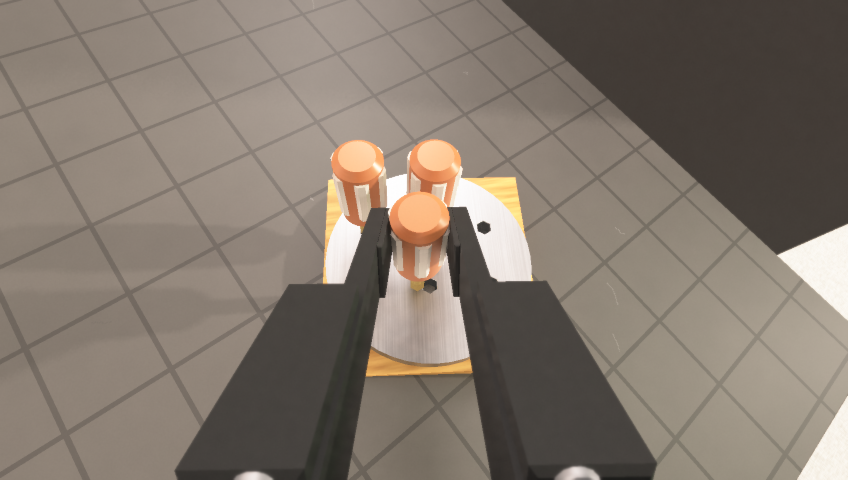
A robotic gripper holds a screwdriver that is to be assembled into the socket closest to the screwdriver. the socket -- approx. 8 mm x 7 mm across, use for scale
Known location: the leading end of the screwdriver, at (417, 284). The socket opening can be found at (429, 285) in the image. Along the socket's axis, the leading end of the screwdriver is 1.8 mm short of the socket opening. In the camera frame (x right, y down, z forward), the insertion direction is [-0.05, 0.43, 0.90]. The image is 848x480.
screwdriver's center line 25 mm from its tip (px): (417, 265)
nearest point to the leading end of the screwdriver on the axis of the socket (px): (430, 284)

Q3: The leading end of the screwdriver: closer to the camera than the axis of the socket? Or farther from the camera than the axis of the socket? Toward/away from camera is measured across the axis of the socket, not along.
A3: closer
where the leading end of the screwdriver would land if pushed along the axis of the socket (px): (417, 285)

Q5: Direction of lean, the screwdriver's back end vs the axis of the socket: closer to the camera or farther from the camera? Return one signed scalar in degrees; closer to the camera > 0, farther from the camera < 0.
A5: 0.3

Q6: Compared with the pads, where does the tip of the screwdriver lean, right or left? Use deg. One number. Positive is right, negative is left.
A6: -1.5

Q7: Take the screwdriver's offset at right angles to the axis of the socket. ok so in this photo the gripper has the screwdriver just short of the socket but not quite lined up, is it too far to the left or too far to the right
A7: too far to the left
